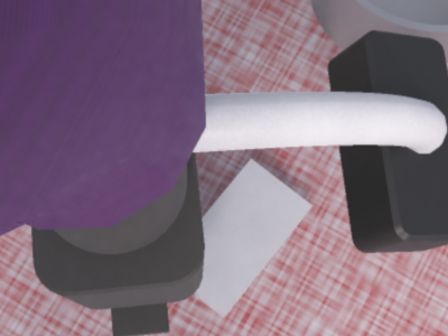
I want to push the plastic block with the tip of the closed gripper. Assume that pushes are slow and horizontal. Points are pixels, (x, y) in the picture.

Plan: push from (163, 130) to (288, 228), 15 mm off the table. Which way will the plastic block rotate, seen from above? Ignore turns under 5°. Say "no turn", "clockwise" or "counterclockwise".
clockwise
